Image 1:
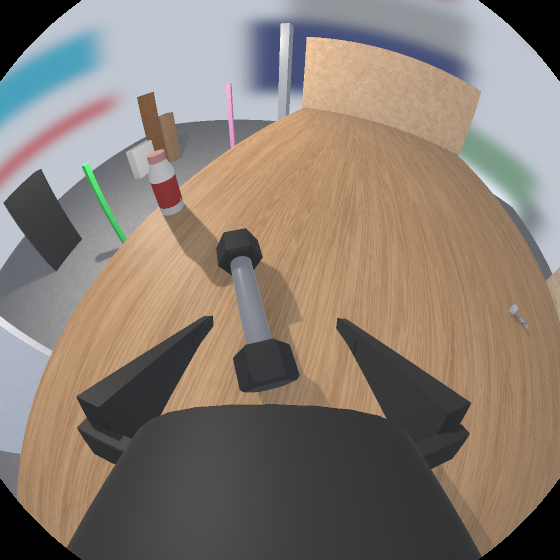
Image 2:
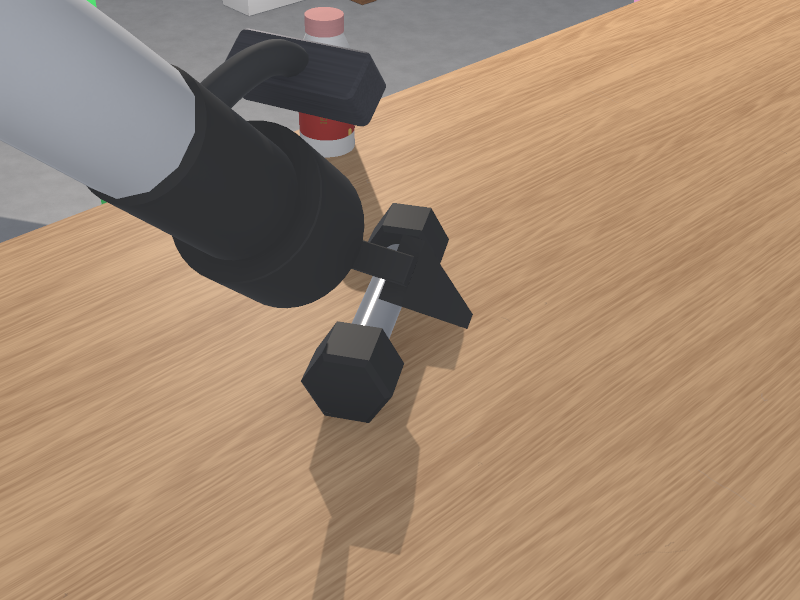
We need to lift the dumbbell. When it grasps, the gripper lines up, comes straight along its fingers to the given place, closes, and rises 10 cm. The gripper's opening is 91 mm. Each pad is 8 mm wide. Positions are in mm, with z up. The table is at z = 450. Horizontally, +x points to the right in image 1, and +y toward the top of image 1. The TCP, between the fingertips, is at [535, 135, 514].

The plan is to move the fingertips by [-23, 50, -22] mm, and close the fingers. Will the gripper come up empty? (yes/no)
yes
